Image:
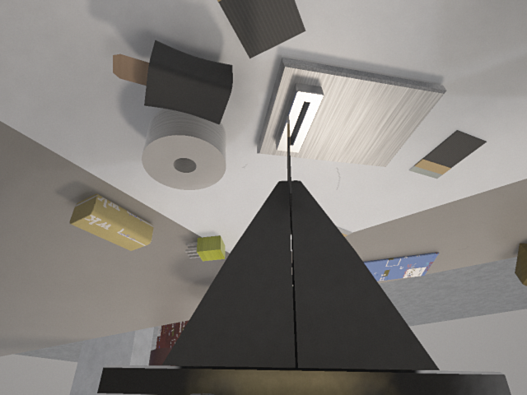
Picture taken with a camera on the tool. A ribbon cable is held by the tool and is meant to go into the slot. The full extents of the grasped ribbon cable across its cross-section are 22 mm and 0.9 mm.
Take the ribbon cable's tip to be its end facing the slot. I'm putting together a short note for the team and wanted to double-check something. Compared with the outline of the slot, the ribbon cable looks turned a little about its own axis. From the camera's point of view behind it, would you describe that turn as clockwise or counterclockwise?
Counterclockwise
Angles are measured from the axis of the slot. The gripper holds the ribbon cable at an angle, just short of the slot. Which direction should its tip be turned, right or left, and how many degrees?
Left, 5 degrees
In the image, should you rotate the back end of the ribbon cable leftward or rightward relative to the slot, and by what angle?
Rightward, 5°
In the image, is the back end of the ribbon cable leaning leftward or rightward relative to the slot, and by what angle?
Leftward, 5°
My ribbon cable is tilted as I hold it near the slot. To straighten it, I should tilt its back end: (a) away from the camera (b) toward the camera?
a
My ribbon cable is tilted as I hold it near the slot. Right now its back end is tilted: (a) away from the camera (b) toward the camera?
b
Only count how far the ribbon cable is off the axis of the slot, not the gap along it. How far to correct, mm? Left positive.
-5 mm
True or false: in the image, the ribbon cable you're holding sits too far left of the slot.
True
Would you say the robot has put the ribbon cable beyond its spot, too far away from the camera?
No
